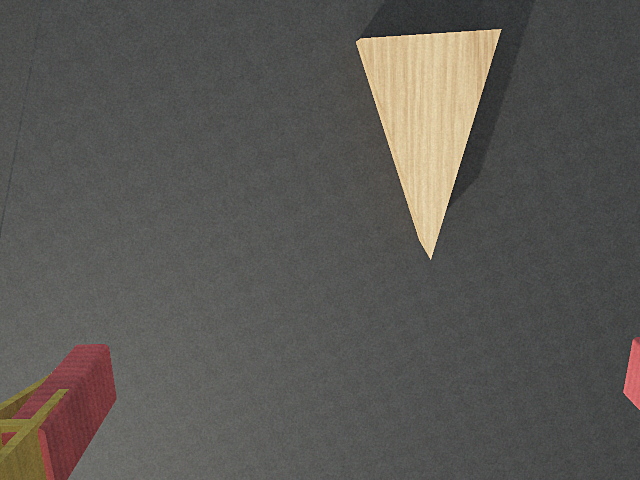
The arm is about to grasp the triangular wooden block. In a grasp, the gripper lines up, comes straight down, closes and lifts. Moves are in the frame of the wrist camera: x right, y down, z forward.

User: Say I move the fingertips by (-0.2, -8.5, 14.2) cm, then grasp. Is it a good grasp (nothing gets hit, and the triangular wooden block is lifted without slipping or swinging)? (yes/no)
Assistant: no

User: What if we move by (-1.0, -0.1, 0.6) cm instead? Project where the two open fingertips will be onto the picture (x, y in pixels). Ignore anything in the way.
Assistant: (81, 361) and (568, 355)
